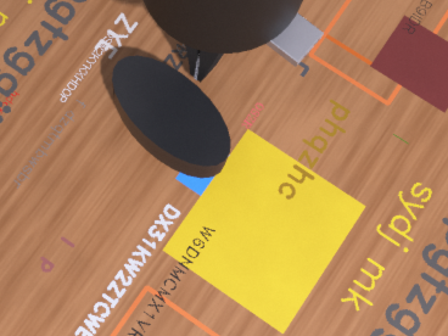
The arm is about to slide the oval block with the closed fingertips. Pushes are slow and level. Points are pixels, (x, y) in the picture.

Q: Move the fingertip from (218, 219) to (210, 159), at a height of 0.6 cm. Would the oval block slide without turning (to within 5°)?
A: No
